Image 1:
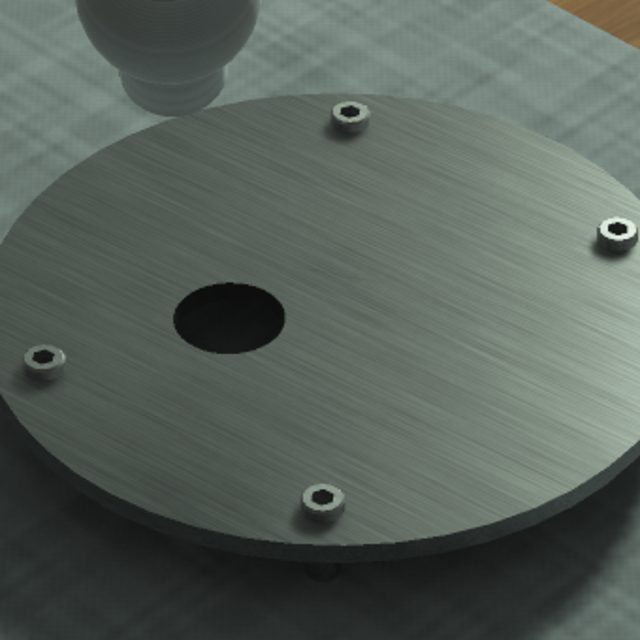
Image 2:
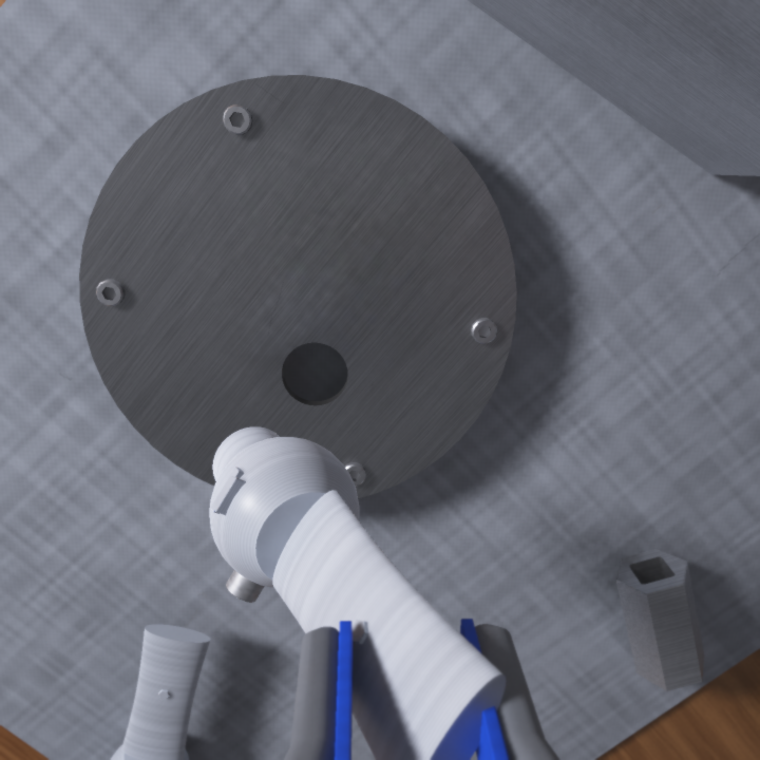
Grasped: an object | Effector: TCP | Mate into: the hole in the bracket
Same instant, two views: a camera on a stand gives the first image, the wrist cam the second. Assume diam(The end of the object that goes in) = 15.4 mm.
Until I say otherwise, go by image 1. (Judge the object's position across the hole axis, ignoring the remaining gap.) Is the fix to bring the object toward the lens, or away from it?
Toward the lens, 11.1 mm.
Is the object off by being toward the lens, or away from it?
Away from the lens, 11.1 mm.
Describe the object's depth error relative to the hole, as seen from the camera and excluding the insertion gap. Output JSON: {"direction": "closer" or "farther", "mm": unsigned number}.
{"direction": "farther", "mm": 11.1}
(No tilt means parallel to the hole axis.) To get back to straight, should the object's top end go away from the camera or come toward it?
Away
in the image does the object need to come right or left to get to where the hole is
right
